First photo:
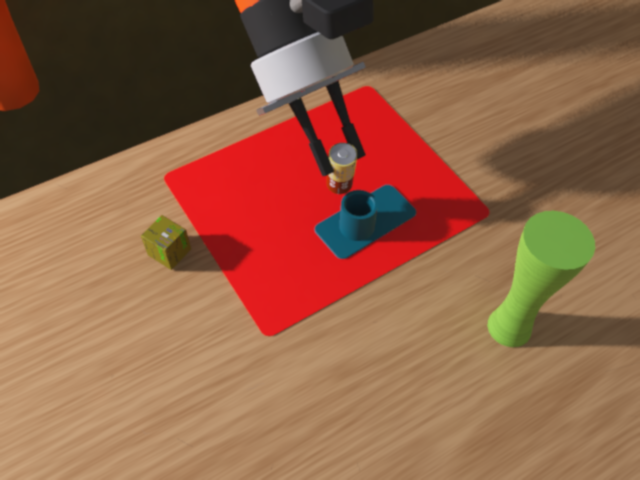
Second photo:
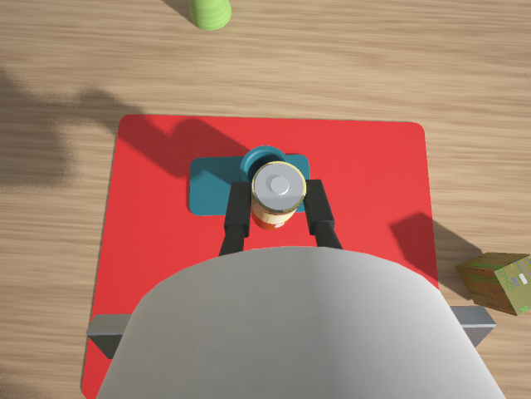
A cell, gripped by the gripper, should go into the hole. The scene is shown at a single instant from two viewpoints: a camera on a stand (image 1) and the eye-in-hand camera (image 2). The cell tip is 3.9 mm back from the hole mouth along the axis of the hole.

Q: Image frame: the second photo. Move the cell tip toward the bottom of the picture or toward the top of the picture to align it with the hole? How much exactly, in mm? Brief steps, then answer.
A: Tip at [270, 211], hole at [265, 169]
Gap along the axis ≈ 3.9 mm
Pushed straight in, it lands at [270, 211]
Its miss has a component of 41.9 px toward the bottom of the picture
Scale that way ≈ 1.44 px/mm
Offset = 41.9 / 1.44 = 29.1 mm
Answer: Up, 29.1 mm
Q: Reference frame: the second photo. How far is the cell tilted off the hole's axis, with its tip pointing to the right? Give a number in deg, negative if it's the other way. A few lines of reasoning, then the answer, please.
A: Tip at [270, 211]
50 mm back along its center line: [279, 185]
If it were straight, that would be at [273, 198]
The difference has a component of 5.8 px to the right
At about 2.13 px/mm, that's 5.8 / 2.13 = 2.7 mm
Its upper end leans asin(2.7 / 50) = 3° that way, so its tip points to the left
Answer: -3
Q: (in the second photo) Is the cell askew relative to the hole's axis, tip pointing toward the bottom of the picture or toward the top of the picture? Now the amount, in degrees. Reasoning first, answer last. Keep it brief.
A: Tip at [270, 211]
50 mm back along its center line: [279, 185]
If it were straight, that would be at [273, 198]
The difference has a component of 12.5 px toward the top of the picture
At about 2.09 px/mm, that's 12.5 / 2.09 = 6.0 mm
Its upper end leans asin(6.0 / 50) = 7° that way, so its tip points toward the bottom of the picture
Answer: Down, 7°
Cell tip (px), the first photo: [339, 183]
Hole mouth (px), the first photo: [359, 204]
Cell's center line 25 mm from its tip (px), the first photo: [341, 169]
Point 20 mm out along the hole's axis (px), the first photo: [360, 191]
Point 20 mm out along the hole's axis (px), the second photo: [266, 160]
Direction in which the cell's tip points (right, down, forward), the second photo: [-0.06, 0.30, 0.95]
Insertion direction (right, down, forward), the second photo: [-0.01, 0.18, 0.98]
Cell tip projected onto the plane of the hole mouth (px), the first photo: [339, 185]
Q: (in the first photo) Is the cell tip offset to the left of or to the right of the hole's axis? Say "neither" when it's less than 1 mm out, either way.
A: Left
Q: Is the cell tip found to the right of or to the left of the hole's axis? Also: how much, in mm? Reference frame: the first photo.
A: Left, 20.8 mm
